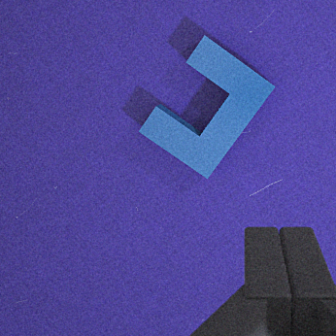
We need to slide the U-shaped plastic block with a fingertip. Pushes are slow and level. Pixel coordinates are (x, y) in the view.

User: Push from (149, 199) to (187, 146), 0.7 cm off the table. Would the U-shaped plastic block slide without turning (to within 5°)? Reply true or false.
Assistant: true
